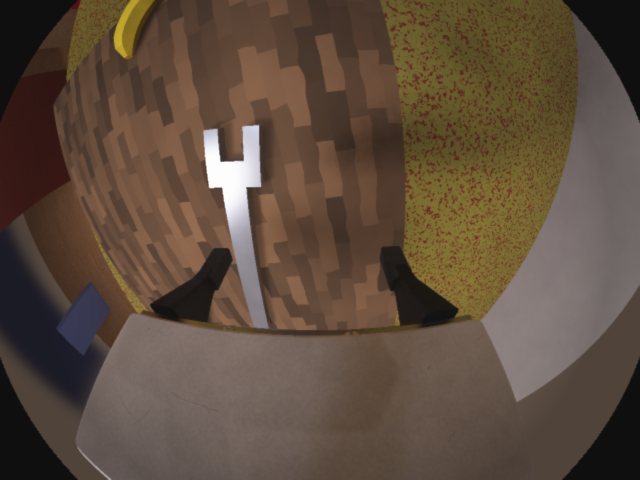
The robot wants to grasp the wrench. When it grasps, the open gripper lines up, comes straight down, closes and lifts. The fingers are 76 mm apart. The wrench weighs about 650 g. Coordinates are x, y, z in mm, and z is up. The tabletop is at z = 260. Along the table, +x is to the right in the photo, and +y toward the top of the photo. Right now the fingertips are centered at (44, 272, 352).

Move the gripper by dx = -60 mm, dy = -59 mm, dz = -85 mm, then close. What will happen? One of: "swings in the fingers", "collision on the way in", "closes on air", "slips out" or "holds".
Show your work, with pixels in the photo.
Open fingertips: (220, 248) and (290, 248)
Their height above the table: 7 mm
Way in: clear.
The fingers overlap it by 5 mm from their tips.
Width at the pads: 21 mm
Once gripped, the pads press on it head-on.
Weight: about 650 g
Center of mass: (245, 248), 1 mm horizontally from the middle of where it's gripped
The pads can hold that.
Answer: holds
